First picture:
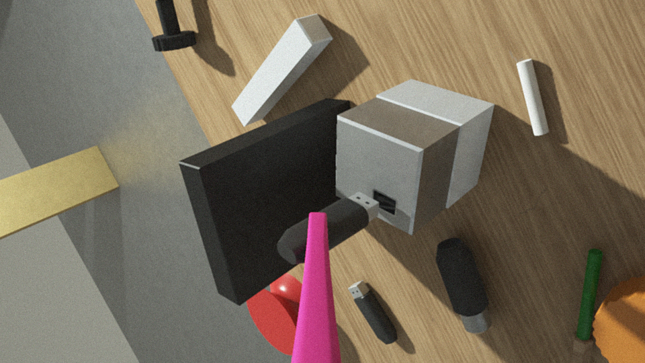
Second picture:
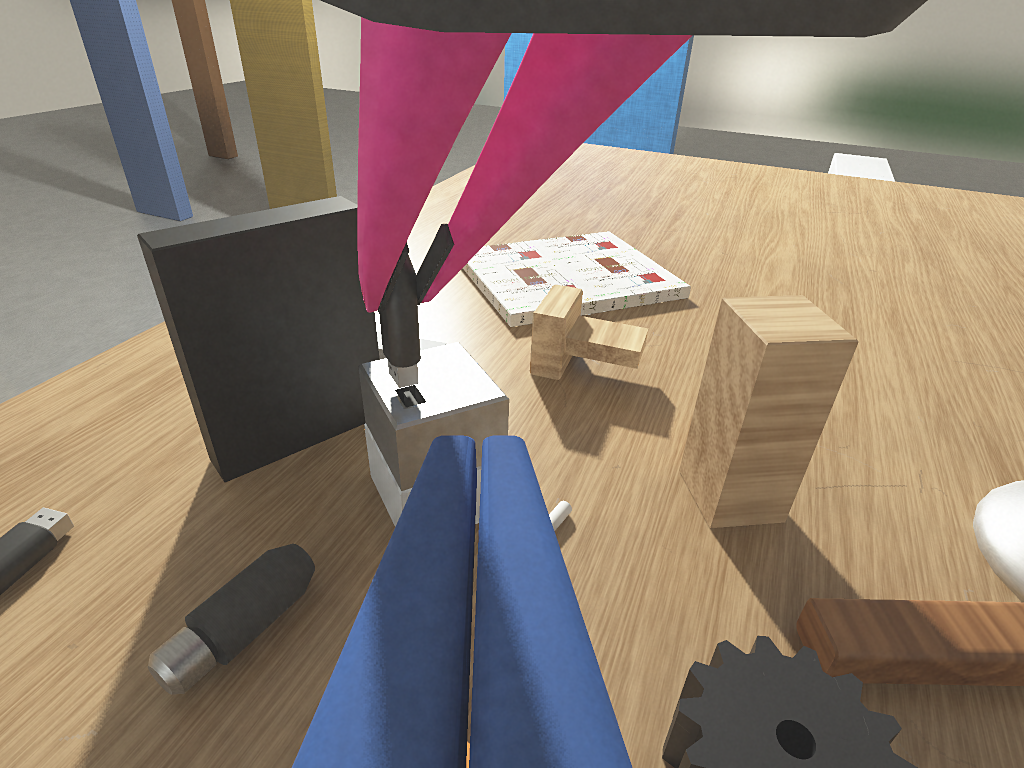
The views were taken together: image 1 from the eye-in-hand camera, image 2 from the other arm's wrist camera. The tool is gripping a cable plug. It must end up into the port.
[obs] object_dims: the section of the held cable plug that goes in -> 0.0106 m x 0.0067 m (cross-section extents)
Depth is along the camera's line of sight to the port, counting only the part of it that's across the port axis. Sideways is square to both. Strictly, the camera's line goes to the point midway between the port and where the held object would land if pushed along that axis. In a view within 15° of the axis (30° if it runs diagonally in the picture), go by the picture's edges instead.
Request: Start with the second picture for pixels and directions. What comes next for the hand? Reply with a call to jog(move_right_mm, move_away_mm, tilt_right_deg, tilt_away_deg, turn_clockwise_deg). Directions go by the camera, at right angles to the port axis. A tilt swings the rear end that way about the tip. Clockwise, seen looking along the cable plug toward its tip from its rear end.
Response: jog(1.8, -4.1, 0, -3, 0)
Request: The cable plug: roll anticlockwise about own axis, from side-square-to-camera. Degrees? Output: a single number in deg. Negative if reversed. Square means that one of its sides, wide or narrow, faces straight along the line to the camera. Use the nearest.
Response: 17
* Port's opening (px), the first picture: [384, 202]
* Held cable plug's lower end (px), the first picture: [368, 203]
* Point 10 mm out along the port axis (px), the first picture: [368, 213]
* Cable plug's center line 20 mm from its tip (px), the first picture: [333, 224]
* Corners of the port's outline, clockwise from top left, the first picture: [373, 189], [396, 200], [394, 215], [372, 204]
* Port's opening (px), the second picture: [410, 396]
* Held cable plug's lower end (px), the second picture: [403, 378]
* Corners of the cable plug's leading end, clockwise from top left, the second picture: [388, 373], [407, 369], [419, 384], [399, 388]
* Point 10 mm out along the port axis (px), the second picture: [408, 370]
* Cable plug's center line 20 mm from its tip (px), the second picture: [399, 323]
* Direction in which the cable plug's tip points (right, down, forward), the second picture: [-0.02, 0.86, 0.52]
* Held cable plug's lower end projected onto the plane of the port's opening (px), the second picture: [404, 389]
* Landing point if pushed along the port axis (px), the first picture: [375, 199]
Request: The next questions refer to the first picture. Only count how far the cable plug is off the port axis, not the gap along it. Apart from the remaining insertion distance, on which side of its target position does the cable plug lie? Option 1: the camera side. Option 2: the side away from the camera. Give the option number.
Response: 2
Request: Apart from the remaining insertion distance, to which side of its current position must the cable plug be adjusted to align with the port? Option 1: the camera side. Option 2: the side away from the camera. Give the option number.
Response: 1
